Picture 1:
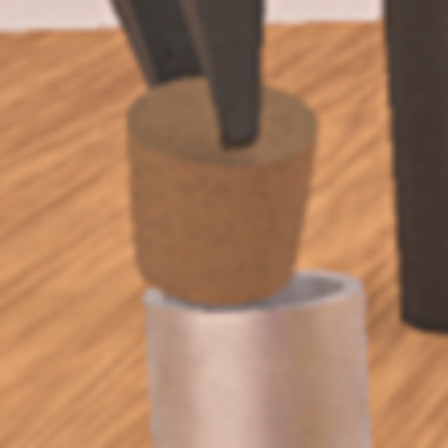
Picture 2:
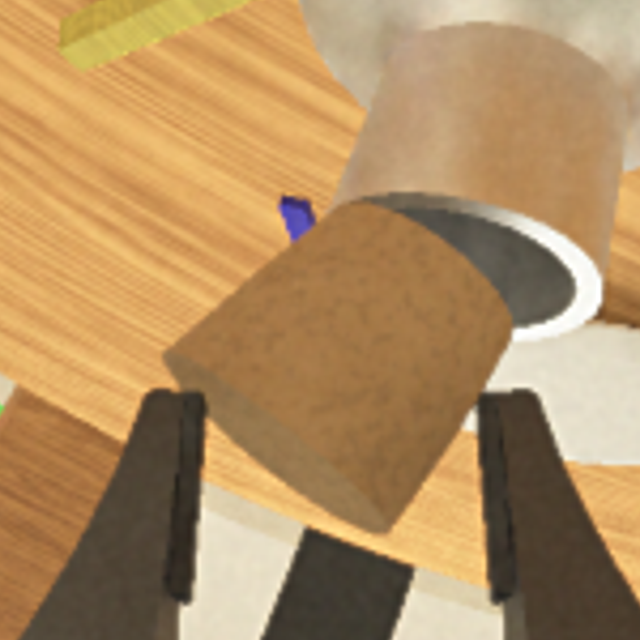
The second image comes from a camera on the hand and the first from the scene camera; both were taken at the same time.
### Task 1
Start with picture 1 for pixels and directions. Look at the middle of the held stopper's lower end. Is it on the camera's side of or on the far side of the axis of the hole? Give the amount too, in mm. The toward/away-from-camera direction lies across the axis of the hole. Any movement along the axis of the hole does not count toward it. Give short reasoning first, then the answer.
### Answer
Picture 1: leading end at [215, 264], hole at [253, 290]
Picture 2: leading end at [418, 280], hole at [457, 274]
Let g be the gap along the axis, d the offset away from picture 1's camera, and s the offset to the right in picture 1
s ≈ -5.3 mm
In picture 1 it looks 4.1 mm out along the axis: 0.98 g + 0.19 d = 4.1
In picture 2 it looks -3.8 mm across the axis (right is positive): 0.98 d - 0.18 s = -3.8
Solving: g = 5.1 mm, d = -4.9 mm
=> 4.9 mm to the camera's side
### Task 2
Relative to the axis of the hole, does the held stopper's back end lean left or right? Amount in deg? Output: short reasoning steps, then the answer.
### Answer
Leading end at [215, 264]
10 mm back along its center line: [218, 204]
If it were straight, that would be at [211, 197]
The difference has a component of 6.7 px right
At about 6.9 px/mm, that's 6.7 / 6.9 = 1.0 mm
Its back end leans asin(1.0 / 10) = 6° that way, so its leading end points left
=> 6° right
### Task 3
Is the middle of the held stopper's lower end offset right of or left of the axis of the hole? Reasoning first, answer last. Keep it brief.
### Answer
Leading end at [215, 264], hole at [253, 290]
Gap along the axis ≈ 5.1 mm
Pushed straight in, it lands at [217, 299]
Its miss has a component of 36.2 px left
Scale that way ≈ 6.82 px/mm
Offset = 36.2 / 6.82 = 5.3 mm
=> Left
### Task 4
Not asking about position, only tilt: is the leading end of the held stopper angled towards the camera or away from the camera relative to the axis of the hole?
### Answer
Away
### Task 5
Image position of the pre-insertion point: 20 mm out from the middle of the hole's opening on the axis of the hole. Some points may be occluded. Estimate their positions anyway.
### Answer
[245, 156]
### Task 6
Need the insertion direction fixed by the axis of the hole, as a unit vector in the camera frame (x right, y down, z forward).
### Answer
[0.06, 0.99, 0.15]
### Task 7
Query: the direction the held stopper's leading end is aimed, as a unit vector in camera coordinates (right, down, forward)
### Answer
[-0.04, 0.88, 0.47]
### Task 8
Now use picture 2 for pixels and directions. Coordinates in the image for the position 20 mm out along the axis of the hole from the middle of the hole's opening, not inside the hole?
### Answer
[408, 434]
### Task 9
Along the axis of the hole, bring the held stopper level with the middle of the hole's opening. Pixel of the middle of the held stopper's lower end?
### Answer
[430, 240]
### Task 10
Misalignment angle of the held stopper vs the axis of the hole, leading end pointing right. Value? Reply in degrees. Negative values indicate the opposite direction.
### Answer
20
